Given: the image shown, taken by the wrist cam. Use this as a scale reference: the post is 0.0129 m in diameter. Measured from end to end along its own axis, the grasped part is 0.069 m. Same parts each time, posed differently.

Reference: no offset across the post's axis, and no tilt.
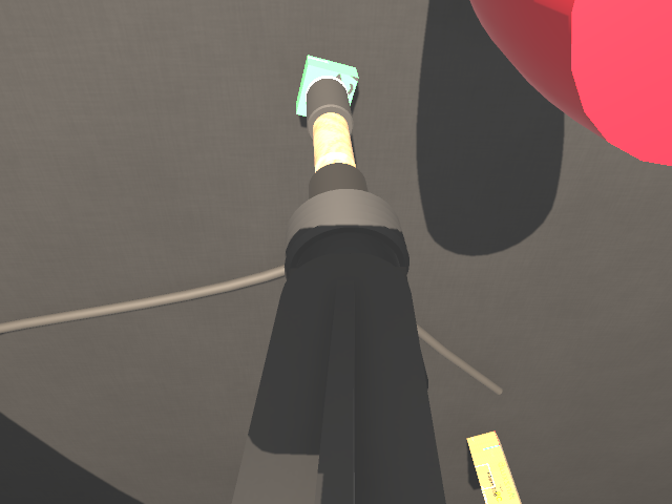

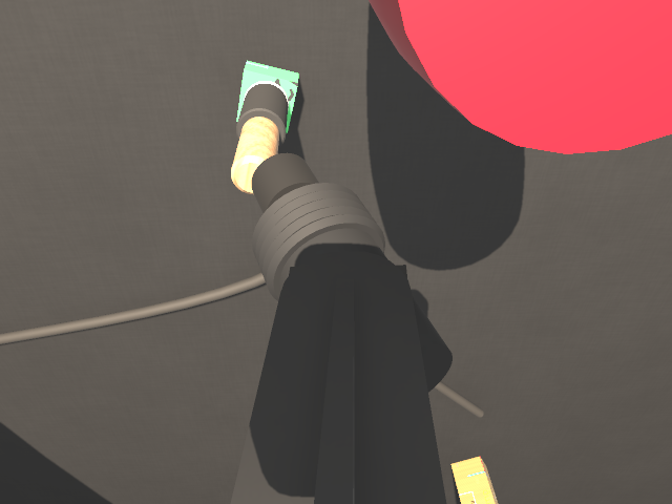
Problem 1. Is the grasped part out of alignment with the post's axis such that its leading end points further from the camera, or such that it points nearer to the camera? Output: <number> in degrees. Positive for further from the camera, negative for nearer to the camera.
-3
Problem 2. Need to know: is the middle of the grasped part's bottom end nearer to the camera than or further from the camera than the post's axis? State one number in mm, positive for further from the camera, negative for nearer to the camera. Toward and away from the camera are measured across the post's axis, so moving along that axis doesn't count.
-3
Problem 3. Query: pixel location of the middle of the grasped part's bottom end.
[280, 179]
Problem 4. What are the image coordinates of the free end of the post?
[252, 178]
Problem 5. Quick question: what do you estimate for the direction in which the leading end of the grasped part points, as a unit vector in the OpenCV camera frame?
[-0.37, -0.66, 0.65]
